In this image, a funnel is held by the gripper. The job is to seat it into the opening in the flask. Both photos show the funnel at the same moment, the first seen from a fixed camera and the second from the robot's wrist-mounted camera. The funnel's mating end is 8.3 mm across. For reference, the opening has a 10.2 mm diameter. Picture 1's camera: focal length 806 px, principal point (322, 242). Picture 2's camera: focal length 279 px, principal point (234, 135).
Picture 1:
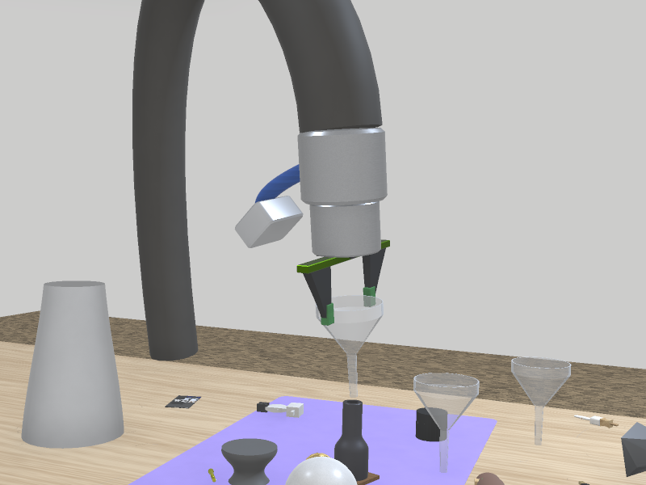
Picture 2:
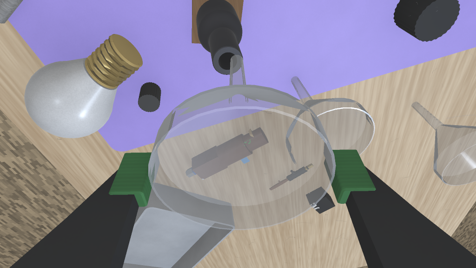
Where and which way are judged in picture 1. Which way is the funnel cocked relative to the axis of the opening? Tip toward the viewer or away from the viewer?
away
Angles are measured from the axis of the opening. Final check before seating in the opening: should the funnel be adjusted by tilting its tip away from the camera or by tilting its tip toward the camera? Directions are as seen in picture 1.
It should be adjusted by tilting its tip 6° toward the camera.
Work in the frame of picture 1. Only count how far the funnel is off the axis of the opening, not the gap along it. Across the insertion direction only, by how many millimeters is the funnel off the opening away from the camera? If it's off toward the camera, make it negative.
+5 mm
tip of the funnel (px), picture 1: (353, 396)
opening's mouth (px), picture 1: (352, 401)
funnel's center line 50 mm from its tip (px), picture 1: (351, 339)
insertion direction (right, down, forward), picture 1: [-0.02, 1.00, 0.05]
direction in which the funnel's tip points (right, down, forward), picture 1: [0.05, 0.99, 0.16]
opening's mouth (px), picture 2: (227, 61)
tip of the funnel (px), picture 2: (236, 60)
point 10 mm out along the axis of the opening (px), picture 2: (230, 70)
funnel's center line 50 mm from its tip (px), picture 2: (239, 118)
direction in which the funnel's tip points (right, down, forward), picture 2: [-0.01, -0.66, 0.75]
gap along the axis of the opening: 4 mm
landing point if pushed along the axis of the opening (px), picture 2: (235, 57)
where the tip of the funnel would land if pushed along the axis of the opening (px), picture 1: (353, 400)
